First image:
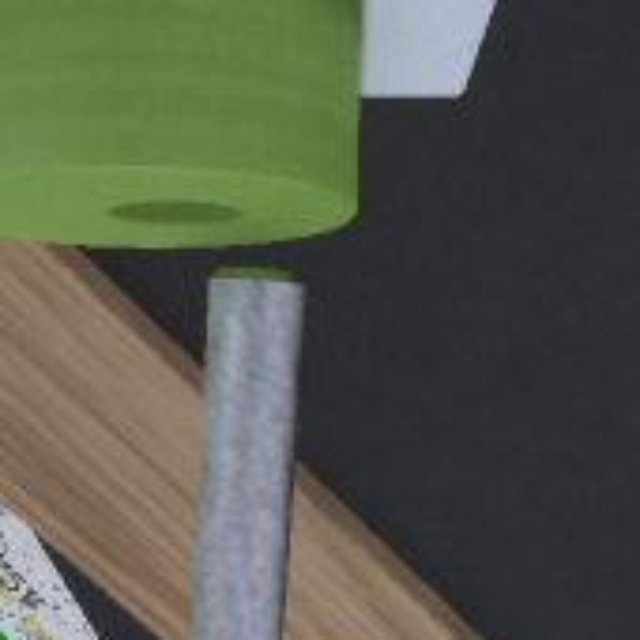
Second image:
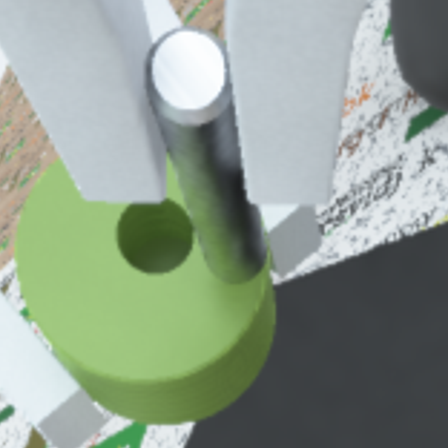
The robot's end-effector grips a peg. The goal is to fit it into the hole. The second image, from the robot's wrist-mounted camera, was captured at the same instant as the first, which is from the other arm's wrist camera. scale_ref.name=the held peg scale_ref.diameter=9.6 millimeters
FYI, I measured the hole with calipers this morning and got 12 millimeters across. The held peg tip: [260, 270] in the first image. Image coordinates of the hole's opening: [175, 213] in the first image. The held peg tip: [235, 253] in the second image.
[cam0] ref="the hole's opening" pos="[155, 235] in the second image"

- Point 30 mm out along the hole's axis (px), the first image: [182, 557]
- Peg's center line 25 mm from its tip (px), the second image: [219, 189]
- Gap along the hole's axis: 3.3 mm
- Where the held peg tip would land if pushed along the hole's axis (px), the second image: [237, 262]
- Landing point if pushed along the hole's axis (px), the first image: [260, 233]
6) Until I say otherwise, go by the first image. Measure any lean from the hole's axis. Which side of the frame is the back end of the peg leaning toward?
Left
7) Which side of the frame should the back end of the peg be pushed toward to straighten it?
Right
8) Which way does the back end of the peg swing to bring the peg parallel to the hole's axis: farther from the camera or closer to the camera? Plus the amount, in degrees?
5° closer
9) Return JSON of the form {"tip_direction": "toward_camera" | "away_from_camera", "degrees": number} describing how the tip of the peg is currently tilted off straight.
{"tip_direction": "toward_camera", "degrees": 5}
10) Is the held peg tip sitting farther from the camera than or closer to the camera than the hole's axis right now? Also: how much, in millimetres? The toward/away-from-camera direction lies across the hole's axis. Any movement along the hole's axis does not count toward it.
10.9 mm farther
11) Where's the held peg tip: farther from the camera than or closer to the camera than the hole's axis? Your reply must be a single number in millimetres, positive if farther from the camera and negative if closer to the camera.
10.9
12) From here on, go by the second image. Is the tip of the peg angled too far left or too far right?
Too far right
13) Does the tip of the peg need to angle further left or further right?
Further left
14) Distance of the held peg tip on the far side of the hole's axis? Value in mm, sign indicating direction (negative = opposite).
-7.1
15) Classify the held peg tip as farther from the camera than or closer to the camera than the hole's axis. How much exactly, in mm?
7.1 mm closer
